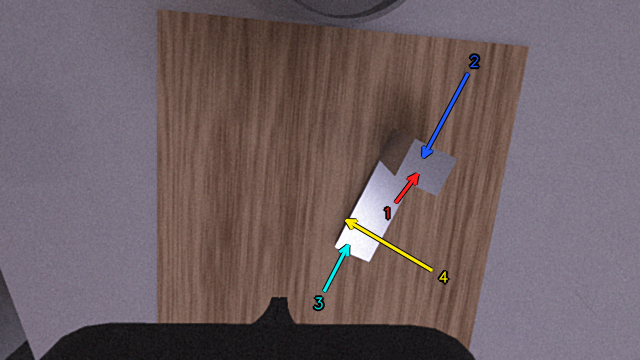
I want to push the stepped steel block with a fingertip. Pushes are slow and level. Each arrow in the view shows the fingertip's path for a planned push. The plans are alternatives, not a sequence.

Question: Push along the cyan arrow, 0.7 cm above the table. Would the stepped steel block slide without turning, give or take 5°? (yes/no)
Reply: yes

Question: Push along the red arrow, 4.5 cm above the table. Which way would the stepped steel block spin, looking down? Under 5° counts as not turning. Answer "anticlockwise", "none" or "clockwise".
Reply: none

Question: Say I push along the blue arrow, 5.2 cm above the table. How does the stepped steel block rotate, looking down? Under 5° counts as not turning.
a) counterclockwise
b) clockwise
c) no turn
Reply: c
